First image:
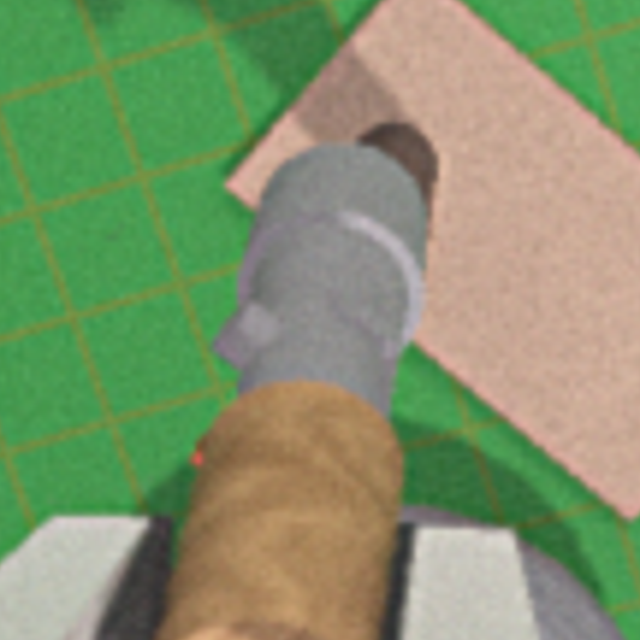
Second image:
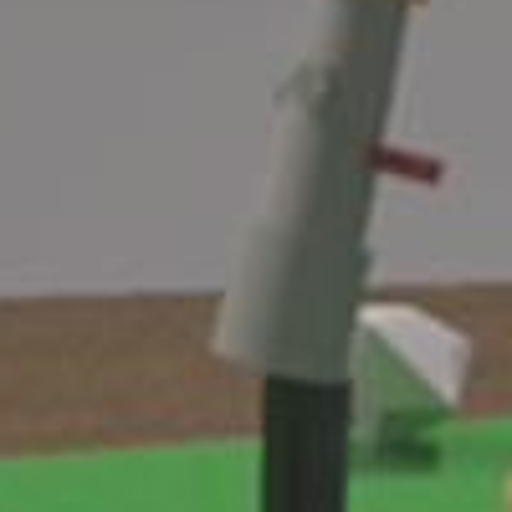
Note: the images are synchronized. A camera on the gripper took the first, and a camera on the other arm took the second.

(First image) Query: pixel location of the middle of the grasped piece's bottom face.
(341, 220)
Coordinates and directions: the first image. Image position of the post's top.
(366, 259)
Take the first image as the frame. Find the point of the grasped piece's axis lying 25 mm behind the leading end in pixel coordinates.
(326, 319)
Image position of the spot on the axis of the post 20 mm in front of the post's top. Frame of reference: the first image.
(353, 302)
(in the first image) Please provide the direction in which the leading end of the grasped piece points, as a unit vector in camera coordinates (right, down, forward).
[0.02, -0.38, 0.93]
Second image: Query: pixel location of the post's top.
(308, 377)
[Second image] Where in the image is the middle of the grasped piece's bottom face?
(277, 365)
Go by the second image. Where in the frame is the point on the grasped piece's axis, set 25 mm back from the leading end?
(318, 194)
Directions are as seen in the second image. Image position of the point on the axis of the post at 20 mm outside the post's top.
(313, 240)
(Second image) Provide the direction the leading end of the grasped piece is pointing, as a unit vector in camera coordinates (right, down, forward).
[-0.25, 0.96, 0.15]
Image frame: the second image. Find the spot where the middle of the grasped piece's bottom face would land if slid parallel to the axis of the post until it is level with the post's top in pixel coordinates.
(277, 381)
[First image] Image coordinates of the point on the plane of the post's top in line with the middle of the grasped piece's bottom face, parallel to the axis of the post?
(343, 217)
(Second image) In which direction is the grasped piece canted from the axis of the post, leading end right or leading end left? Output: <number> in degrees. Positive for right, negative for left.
-11
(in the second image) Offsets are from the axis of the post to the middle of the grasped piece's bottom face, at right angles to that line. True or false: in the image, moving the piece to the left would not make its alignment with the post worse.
False
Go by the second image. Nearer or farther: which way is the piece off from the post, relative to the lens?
Nearer
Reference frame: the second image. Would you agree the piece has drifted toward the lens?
Yes
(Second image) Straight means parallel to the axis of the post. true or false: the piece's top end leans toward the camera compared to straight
false
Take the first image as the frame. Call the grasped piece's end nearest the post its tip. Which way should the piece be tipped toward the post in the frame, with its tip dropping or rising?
dropping
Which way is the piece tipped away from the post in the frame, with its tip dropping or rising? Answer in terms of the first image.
rising
